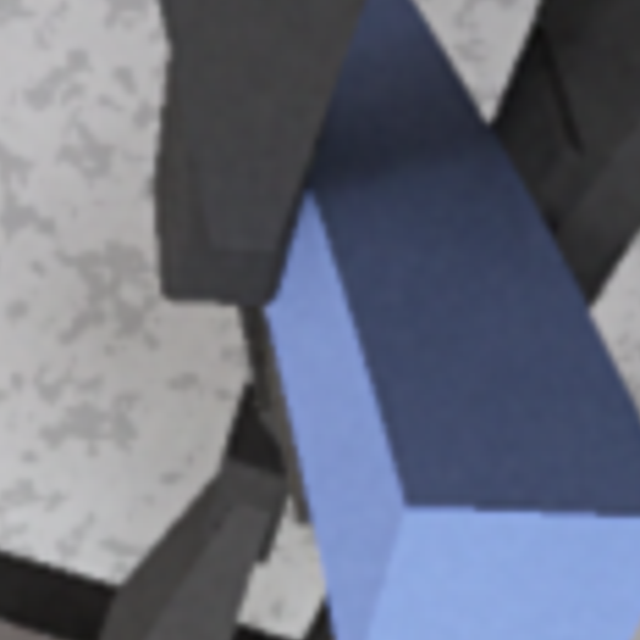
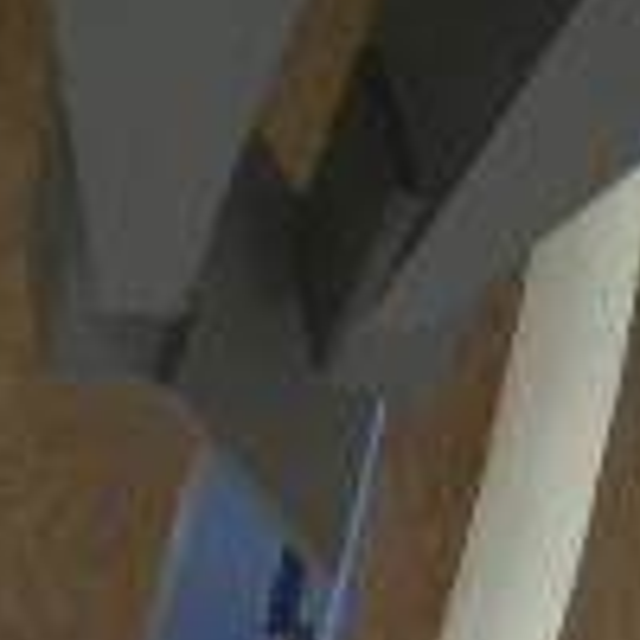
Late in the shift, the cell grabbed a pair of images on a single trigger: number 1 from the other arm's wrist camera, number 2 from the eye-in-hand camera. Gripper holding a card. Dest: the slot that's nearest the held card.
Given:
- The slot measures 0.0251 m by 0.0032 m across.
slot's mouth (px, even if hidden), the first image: [274, 143]
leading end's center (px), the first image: [253, 348]
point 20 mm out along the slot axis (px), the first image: [254, 290]
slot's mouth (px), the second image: [305, 522]
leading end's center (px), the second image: [357, 454]
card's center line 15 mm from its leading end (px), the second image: [291, 365]
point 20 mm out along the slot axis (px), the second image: [349, 454]
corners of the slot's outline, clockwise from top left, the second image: [316, 413], [344, 422], [293, 638], [263, 629]
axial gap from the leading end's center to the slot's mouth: 26.6 mm
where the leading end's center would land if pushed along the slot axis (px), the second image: [297, 546]
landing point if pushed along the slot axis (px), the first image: [280, 155]
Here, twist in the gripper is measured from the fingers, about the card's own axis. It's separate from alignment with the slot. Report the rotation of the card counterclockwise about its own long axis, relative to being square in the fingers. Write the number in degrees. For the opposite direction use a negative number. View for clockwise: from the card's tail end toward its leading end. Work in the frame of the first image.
-24
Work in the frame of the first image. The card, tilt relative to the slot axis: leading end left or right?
left
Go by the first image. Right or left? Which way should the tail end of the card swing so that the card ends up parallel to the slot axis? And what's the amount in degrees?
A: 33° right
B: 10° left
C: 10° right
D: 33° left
D
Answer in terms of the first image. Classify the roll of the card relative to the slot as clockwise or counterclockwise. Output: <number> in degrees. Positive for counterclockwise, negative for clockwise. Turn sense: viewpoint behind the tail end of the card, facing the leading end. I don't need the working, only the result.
0
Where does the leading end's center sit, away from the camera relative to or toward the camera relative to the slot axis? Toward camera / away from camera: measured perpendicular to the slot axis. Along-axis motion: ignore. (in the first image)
toward
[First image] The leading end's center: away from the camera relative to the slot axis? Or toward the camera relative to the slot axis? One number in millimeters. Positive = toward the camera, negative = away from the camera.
2.7
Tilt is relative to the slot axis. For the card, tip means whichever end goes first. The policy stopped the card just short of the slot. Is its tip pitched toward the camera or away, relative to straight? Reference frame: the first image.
Its tip is pitched toward the camera.
